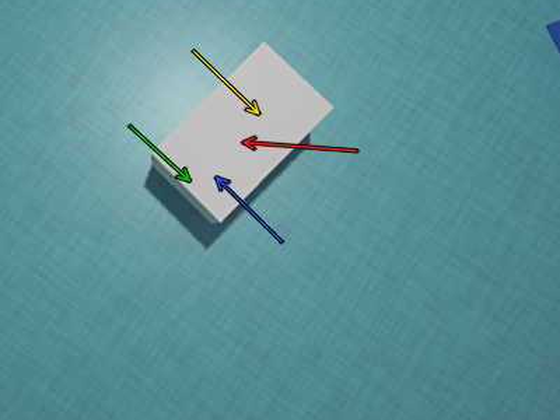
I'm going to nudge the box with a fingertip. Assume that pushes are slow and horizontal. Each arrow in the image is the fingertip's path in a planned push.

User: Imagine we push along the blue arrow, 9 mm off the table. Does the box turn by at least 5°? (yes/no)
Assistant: yes
